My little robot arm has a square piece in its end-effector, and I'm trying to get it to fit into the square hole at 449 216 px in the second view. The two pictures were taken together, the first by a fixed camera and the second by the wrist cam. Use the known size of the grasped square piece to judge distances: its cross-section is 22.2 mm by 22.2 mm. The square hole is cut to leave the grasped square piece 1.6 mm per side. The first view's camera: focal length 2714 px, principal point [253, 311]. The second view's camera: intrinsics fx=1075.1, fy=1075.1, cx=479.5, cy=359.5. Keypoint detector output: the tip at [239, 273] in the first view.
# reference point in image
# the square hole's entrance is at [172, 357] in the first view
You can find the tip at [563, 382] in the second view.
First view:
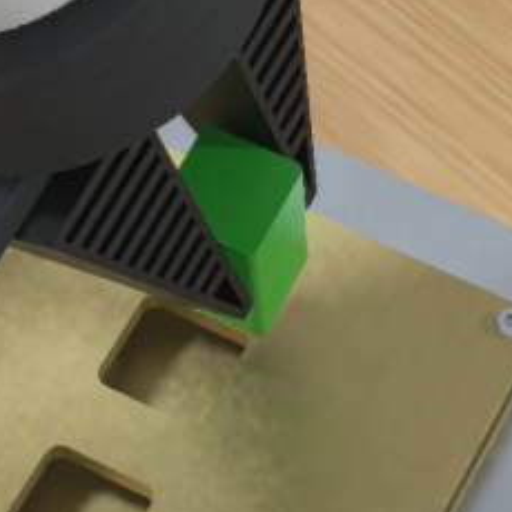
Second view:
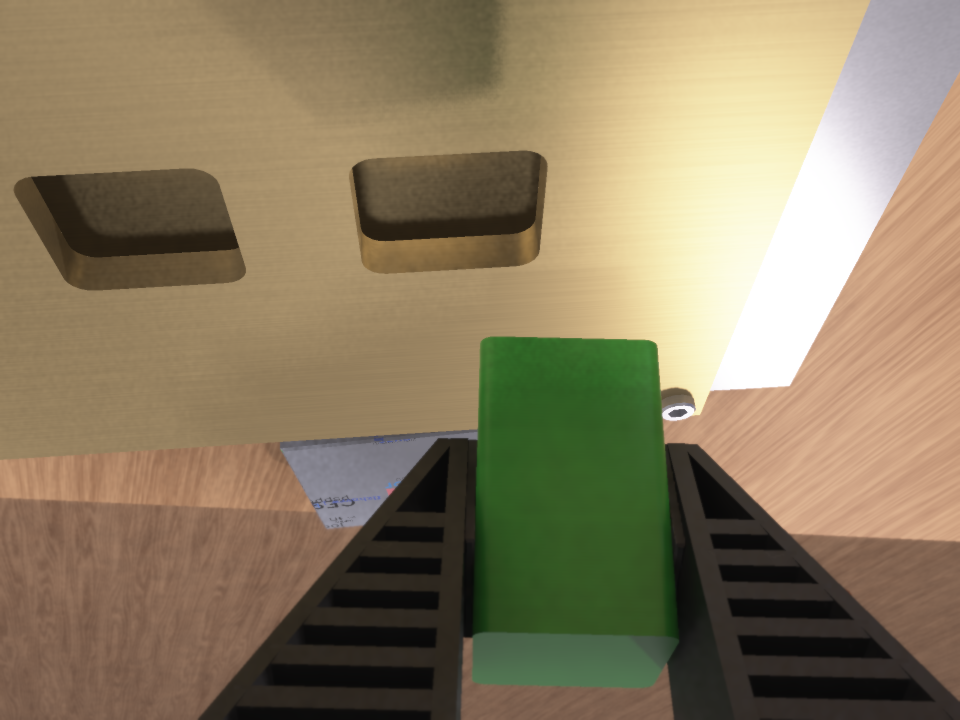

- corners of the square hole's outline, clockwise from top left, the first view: [149, 288], [253, 336], [197, 429], [91, 379]
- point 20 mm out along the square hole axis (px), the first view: [171, 310]
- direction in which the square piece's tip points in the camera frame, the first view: [0.05, 0.43, 0.90]
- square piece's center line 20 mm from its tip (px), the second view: [566, 524]
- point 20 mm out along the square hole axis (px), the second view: [459, 344]
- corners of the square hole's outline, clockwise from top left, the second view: [346, 159], [549, 149], [538, 265], [363, 275]
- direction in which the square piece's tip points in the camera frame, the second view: [0.02, -0.86, 0.51]
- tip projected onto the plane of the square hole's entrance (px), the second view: [546, 249]
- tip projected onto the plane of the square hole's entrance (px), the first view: [239, 325]
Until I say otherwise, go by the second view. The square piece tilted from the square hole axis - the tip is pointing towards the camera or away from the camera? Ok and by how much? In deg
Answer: 1° away
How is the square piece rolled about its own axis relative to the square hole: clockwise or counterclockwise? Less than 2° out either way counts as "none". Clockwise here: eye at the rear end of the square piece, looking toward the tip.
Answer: none
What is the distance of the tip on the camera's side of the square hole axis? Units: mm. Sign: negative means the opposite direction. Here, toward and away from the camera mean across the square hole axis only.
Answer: -9.9
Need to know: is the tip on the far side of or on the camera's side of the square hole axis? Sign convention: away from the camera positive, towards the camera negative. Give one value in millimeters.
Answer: 9.9
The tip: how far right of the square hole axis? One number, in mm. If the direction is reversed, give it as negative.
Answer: 12.7
